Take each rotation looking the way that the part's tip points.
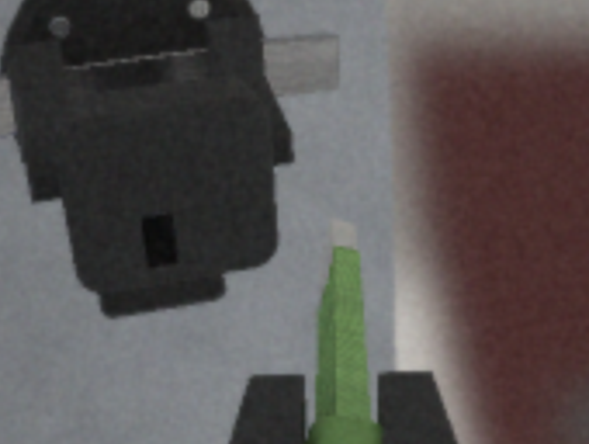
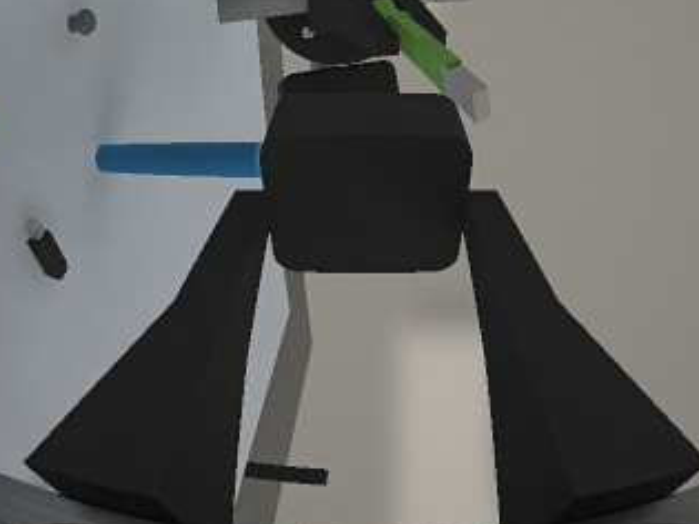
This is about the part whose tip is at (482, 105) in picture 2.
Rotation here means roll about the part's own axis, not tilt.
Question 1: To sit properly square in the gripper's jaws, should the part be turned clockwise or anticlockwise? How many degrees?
15° anticlockwise
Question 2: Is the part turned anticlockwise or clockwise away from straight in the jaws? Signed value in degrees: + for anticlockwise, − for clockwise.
-15
